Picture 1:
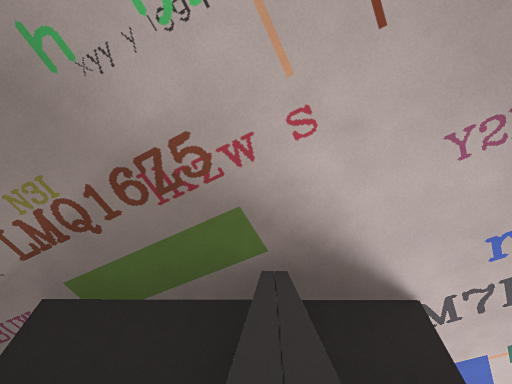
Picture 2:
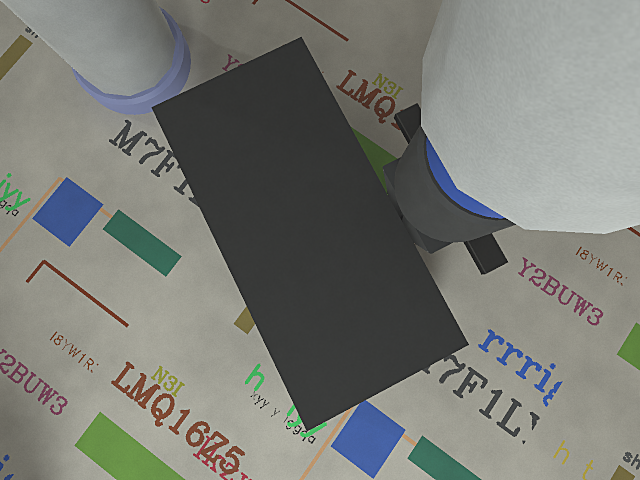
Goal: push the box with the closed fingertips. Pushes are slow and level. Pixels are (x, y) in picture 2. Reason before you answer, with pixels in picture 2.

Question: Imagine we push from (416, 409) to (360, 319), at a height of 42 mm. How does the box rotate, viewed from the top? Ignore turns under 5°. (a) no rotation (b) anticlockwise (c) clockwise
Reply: Center of mass: (306, 232)
Looking along the push, its line passes 1 mm right of the center of mass.
That leaves almost no lever to turn it.
Answer: a
